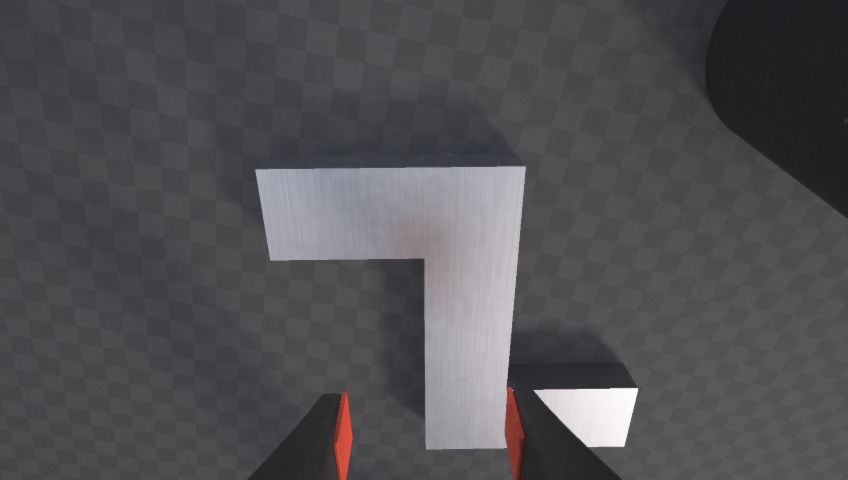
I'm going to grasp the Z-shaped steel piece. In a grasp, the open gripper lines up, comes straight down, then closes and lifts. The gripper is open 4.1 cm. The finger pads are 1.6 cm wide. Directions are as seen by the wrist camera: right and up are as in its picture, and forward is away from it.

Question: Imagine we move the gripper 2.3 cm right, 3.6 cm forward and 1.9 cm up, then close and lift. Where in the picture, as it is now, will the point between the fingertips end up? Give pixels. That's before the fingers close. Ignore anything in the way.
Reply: [494, 318]

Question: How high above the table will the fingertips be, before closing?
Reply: 1.1 cm

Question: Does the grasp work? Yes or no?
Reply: No

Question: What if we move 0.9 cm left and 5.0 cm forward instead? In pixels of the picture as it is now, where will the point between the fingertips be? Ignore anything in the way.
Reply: [401, 363]

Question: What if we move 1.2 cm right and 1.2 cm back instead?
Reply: [480, 431]
